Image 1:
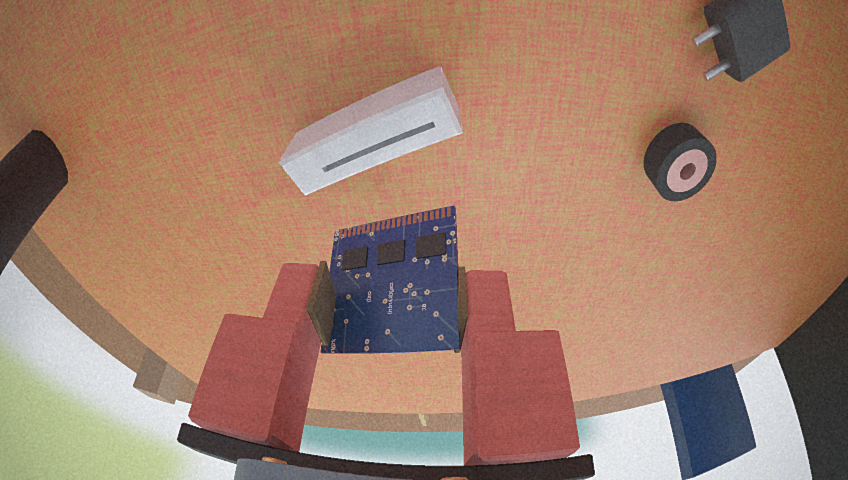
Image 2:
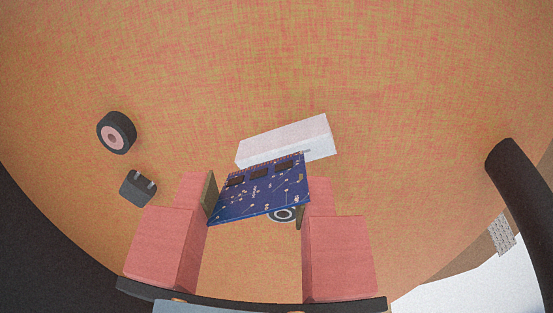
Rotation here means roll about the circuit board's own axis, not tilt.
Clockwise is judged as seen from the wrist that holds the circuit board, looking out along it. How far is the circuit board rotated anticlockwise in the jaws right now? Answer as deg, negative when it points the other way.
22

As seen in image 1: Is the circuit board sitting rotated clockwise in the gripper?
No

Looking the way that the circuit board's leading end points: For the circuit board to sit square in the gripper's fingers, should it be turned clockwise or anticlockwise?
Clockwise

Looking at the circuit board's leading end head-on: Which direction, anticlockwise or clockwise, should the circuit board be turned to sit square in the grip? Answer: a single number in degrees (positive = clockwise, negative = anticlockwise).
-22
